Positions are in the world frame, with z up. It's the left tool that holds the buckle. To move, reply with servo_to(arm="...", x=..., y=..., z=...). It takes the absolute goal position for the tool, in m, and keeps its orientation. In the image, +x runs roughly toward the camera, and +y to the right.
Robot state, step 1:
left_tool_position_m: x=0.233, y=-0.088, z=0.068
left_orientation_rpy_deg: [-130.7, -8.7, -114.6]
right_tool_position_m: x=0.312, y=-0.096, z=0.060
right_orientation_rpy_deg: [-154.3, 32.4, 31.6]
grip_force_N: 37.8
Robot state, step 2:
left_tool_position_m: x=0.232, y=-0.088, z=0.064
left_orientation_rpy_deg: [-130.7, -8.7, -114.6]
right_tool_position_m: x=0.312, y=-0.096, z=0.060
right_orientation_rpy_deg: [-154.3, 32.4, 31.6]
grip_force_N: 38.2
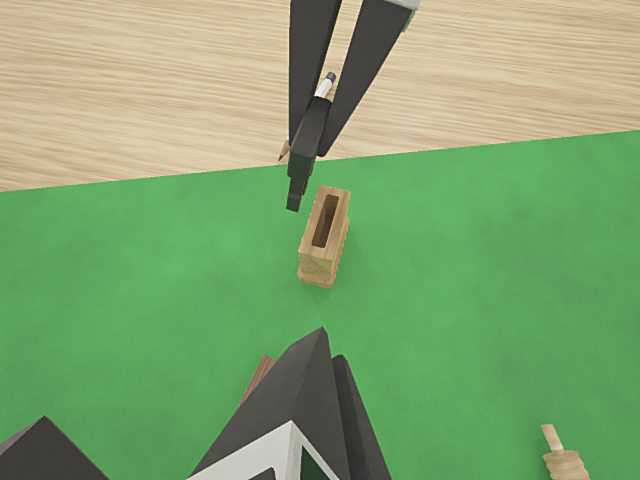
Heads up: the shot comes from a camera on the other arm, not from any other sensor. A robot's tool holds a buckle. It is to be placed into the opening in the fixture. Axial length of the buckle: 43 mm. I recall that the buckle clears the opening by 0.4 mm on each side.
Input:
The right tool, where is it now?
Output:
x=0.312, y=-0.096, z=0.060
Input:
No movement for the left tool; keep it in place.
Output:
servo_to(arm="left", x=0.232, y=-0.088, z=0.064)
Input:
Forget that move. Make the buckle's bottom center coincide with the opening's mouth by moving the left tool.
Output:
servo_to(arm="left", x=0.249, y=-0.078, z=0.060)
